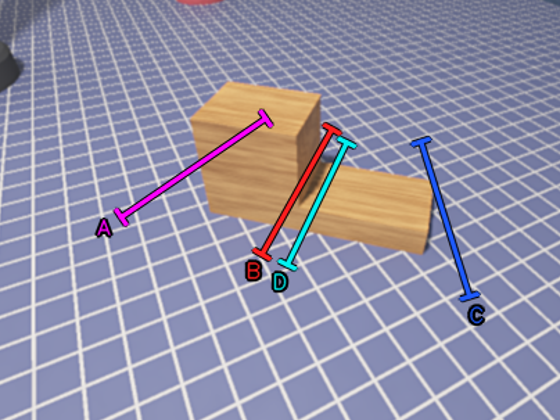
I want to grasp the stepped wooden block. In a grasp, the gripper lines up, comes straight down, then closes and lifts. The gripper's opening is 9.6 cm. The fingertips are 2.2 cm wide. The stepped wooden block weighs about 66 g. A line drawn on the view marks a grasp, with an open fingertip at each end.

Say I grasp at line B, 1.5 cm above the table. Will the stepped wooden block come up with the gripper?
Yes.
